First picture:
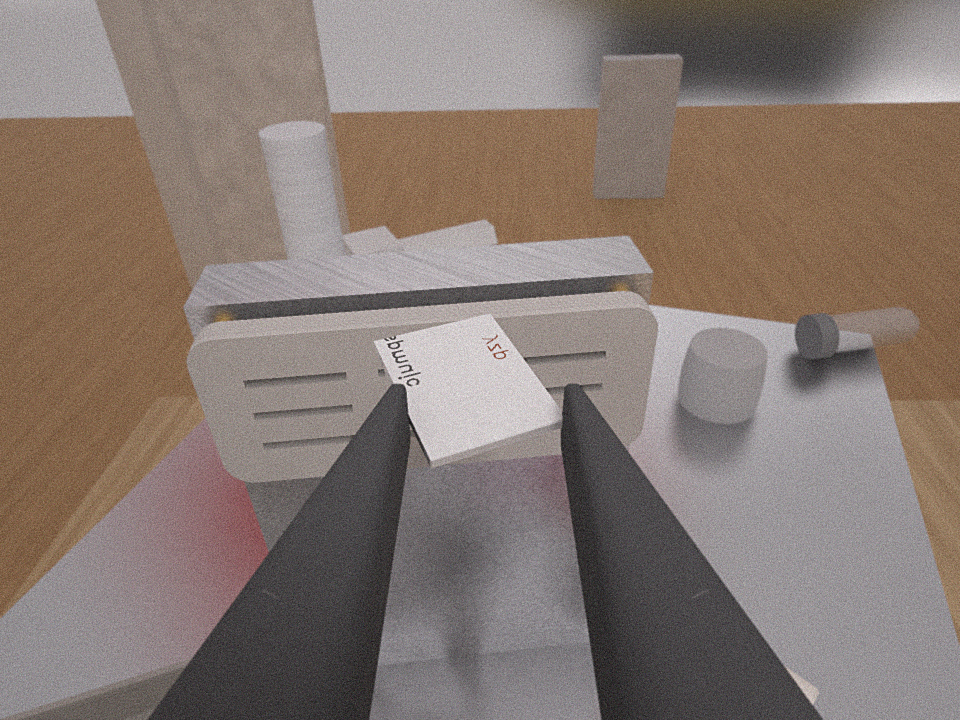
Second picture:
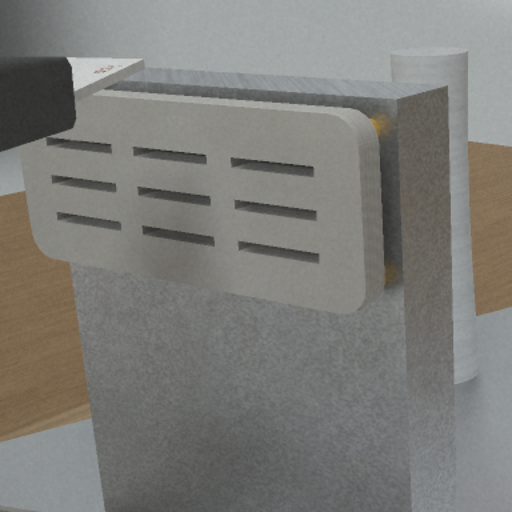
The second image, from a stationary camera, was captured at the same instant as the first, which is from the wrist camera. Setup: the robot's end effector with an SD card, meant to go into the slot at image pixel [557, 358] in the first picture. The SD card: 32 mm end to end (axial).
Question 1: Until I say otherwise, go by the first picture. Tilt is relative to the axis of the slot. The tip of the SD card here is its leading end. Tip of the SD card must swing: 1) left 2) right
2

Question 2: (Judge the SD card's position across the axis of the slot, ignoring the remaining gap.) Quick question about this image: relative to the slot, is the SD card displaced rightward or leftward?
It's displaced leftward.

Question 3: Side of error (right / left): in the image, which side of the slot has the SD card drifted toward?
Left

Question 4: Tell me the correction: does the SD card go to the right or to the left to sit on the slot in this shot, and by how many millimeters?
To the right, 25.1 millimeters

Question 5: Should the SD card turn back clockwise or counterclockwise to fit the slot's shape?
counterclockwise

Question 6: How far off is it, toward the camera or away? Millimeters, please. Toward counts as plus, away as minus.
+29.5 mm

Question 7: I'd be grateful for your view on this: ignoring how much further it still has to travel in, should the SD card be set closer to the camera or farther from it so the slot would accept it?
farther

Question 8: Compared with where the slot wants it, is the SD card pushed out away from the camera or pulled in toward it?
Pulled in

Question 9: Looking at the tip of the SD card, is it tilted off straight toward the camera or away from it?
Toward

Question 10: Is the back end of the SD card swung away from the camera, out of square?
Yes

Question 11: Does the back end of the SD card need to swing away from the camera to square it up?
No
